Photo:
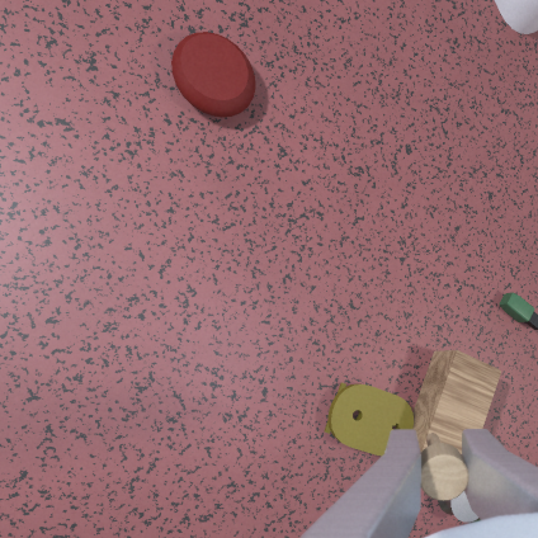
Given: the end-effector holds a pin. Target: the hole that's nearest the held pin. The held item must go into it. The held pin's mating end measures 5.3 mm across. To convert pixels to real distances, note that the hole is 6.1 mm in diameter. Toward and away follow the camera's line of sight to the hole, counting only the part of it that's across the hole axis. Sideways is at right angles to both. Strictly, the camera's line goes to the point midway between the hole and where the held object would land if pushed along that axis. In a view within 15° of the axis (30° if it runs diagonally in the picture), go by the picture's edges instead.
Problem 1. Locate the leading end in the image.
x=432, y=439
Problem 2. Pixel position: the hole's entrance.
x=357, y=415
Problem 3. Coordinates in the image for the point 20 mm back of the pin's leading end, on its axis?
x=438, y=458
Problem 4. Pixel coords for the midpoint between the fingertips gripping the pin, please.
x=439, y=457
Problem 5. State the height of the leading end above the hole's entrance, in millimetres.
84 mm
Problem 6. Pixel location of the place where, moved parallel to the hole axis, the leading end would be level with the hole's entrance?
x=363, y=415
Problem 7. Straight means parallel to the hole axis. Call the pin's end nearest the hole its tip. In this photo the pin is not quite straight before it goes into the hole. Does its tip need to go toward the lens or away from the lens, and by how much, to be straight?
Toward the lens, 17°
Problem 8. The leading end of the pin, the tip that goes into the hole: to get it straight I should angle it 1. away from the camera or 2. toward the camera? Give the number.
2
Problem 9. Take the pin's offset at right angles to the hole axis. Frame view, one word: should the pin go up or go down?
down
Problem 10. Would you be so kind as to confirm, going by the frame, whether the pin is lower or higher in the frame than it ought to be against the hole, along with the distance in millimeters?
Higher, 1 mm
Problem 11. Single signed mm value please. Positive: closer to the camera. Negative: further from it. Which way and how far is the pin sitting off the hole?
-3
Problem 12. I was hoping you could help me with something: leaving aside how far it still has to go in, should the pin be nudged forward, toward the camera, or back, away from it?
forward
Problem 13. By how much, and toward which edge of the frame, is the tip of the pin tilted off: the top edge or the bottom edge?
17° toward the top edge
